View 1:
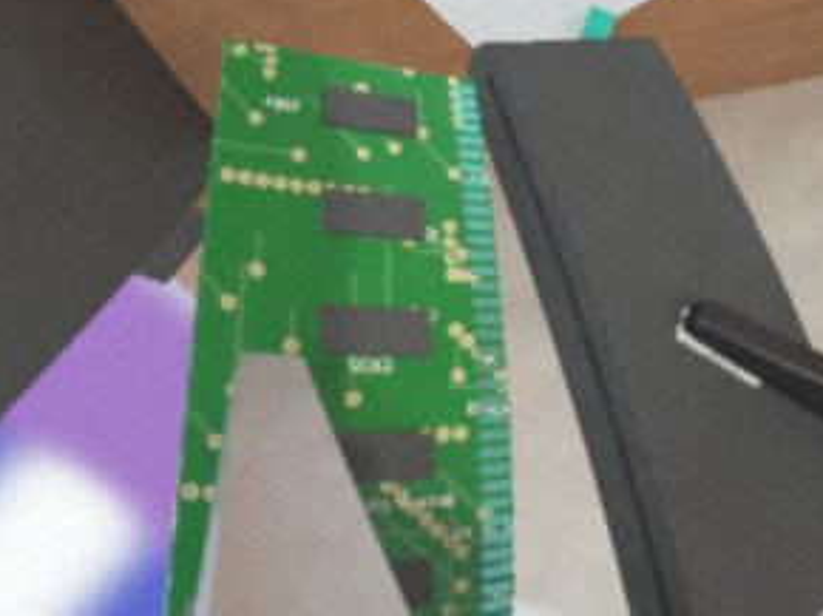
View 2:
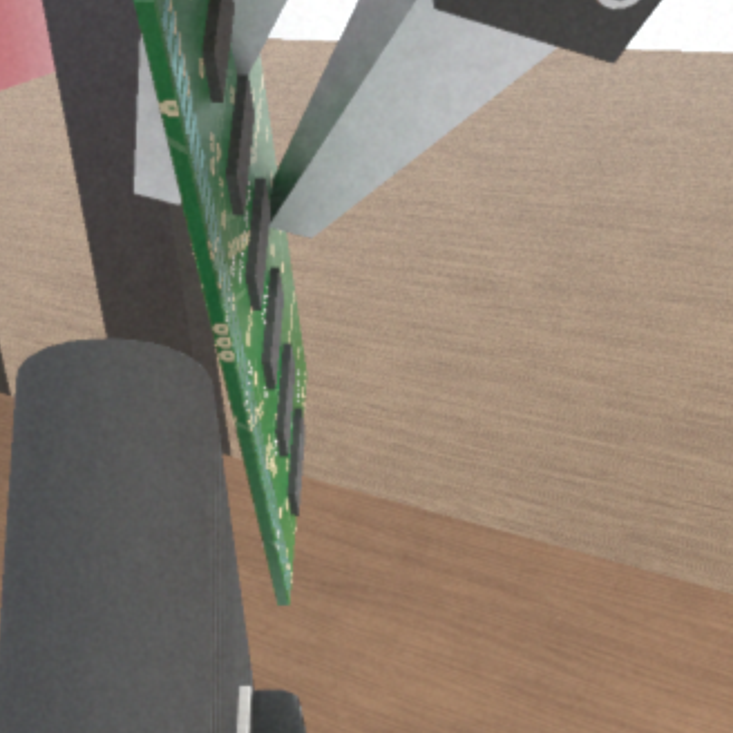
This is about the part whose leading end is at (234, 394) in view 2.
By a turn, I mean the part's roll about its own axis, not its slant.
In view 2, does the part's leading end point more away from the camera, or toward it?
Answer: Toward
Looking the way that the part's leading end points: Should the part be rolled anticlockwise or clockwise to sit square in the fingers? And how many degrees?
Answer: Anticlockwise, 26°
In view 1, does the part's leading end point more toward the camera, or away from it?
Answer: Away
